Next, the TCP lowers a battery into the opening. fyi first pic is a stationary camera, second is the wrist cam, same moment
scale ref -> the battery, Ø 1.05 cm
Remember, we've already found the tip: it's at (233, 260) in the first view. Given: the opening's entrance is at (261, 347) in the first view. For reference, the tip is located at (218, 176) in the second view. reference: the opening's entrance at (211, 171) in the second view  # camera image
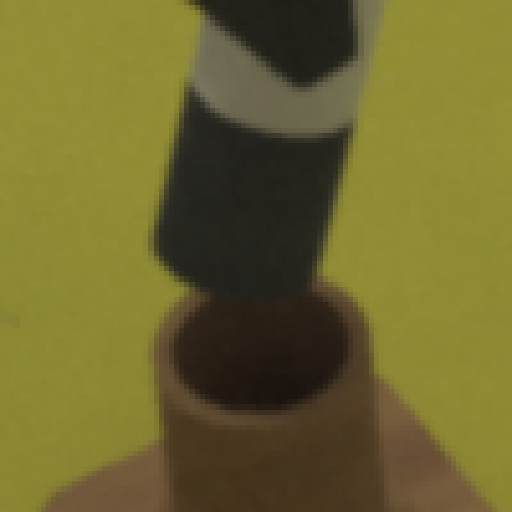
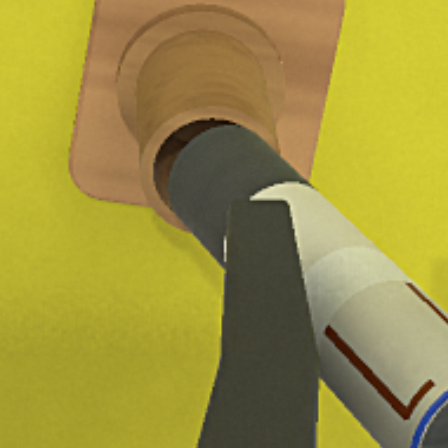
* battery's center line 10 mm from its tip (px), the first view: (266, 122)
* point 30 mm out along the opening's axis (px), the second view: (233, 348)
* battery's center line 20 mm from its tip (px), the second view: (320, 281)
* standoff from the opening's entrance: 6 mm
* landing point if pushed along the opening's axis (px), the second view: (215, 148)
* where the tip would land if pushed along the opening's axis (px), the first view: (240, 323)

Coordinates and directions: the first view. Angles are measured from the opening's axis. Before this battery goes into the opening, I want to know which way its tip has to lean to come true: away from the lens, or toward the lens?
Away from the lens

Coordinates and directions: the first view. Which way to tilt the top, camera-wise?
Toward the camera.

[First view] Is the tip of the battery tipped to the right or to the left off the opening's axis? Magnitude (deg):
16.9° left

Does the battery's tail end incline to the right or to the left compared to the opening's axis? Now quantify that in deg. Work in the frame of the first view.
16.9° right

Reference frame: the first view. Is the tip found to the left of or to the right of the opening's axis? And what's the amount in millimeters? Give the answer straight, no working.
1 mm left

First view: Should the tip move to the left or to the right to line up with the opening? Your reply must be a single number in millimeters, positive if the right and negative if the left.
1

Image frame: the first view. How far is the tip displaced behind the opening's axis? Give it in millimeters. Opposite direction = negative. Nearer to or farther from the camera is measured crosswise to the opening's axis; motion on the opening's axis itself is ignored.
2

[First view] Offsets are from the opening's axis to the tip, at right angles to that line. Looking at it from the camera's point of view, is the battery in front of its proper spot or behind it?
behind
